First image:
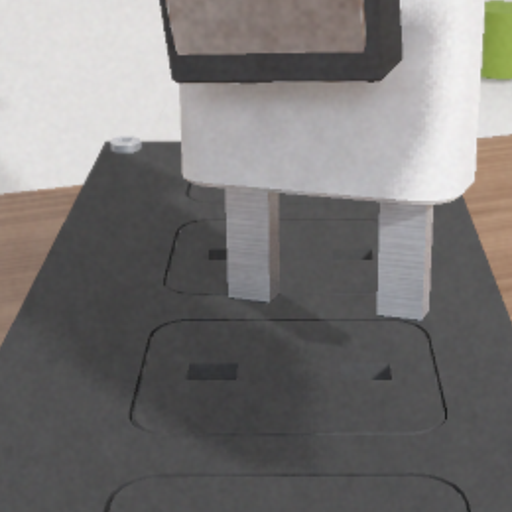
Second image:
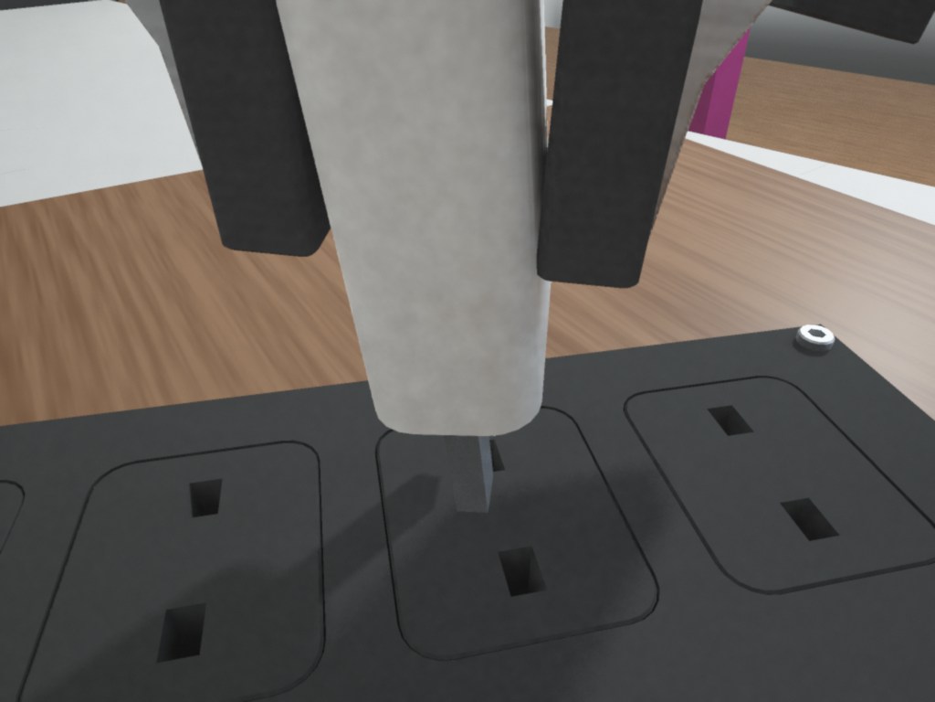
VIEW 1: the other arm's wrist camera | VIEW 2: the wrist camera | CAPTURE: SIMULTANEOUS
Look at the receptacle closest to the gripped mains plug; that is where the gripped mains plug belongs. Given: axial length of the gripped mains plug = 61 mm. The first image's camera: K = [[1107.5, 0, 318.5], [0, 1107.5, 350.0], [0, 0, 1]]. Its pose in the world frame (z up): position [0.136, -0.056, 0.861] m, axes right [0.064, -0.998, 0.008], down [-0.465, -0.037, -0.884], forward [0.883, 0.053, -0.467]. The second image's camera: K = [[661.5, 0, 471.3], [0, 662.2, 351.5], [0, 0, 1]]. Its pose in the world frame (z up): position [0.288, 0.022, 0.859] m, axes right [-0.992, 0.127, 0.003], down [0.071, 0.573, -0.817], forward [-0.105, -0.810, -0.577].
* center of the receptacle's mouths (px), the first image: [289, 371]
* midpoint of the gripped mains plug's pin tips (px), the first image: [327, 307]
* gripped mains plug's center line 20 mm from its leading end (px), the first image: [328, 166]
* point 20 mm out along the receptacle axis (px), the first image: [288, 241]
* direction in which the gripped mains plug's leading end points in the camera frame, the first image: [0.00, 0.93, 0.38]
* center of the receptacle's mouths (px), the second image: [501, 508]
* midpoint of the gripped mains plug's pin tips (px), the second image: [485, 436]
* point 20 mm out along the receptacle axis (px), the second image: [506, 402]
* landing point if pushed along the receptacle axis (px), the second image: [484, 483]
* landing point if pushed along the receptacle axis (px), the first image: [326, 367]
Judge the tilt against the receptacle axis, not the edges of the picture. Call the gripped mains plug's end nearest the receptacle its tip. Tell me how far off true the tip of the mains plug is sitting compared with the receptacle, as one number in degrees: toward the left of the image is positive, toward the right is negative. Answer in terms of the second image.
-6°
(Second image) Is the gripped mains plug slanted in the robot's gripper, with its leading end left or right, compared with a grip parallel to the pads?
right
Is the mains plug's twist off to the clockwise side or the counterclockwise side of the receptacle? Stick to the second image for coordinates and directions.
clockwise
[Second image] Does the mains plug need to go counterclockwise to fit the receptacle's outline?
Yes
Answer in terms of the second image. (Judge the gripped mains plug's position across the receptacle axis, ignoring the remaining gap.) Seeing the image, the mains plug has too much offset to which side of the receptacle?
The left
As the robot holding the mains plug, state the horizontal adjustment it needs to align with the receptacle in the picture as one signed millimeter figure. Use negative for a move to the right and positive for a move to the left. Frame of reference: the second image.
-3 mm
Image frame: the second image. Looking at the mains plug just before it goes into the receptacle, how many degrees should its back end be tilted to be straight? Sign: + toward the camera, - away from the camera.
-2°
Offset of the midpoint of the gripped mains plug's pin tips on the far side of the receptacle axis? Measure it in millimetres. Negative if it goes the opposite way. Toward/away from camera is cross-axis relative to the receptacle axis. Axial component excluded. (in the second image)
+5
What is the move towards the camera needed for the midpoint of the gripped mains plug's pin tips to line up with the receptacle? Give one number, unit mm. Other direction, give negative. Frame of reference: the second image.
+5
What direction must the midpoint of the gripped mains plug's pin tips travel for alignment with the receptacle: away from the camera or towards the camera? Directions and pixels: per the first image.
towards
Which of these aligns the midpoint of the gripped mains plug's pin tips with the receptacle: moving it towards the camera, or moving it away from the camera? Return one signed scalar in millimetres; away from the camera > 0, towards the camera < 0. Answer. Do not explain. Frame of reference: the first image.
-1
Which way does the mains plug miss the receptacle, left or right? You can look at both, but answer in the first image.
right
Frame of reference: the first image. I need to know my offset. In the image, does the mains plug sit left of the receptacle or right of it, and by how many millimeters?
Right of it, 5 mm
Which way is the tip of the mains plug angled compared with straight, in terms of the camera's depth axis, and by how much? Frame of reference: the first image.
Toward the camera, 6°
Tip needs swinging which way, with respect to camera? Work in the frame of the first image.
Away from the camera.
